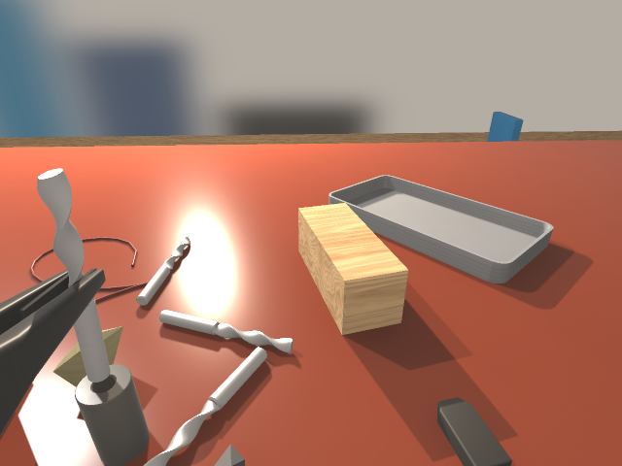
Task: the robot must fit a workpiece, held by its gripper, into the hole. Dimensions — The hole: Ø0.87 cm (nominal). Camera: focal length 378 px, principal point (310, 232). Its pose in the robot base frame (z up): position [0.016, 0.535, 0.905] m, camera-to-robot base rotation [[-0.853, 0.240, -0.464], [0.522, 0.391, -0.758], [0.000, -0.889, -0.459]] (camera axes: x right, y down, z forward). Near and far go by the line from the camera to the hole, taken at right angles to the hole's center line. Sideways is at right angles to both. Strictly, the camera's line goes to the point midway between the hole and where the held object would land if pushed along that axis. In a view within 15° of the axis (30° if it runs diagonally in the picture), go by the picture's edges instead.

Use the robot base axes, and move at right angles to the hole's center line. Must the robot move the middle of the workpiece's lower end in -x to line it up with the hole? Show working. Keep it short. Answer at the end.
Move right ≈ 0.4 mm, along [-0.99, -0.11, 0.00]
Move away from the camera ≈ -2.0 mm, along [0.11, -0.99, 0.00]
x: 0.4 × -0.99 + -2.0 × 0.11 = -0.6 mm
Final answer: Yes
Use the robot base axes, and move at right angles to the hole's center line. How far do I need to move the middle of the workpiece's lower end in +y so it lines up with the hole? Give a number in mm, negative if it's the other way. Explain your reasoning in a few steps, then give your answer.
Move right ≈ 0.4 mm, along [-0.99, -0.11, 0.00]
Move away from the camera ≈ -2.0 mm, along [0.11, -0.99, 0.00]
y: 0.4 × -0.11 + -2.0 × -0.99 = 1.9 mm
Final answer: 1.9
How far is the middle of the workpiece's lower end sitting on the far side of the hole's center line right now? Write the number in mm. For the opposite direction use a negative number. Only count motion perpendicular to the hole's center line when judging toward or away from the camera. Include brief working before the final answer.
Bottom at (99, 374), hole at (103, 383)
Gap along the axis ≈ 3.4 mm
Pushed straight in, it lands at (101, 380)
Its miss has a component of 3.4 px away from the camera
Scale that way ≈ 1.64 px/mm
Offset = 3.4 / 1.64 = 2.1 mm
Final answer: 2.1
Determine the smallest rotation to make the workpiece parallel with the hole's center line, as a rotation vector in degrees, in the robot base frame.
[8, 4, 0]
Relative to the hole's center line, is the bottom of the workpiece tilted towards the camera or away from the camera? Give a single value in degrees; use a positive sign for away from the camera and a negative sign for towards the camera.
9
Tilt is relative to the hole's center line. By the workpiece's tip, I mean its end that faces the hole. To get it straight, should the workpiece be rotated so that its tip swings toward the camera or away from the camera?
Toward the camera
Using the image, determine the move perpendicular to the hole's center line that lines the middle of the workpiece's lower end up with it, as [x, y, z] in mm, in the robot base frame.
[-0.6, 2.0, 0.0]
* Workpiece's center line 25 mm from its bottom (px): (89, 332)
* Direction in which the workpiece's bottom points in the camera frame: [-0.14, 0.84, 0.53]
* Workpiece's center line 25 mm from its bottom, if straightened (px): (82, 328)
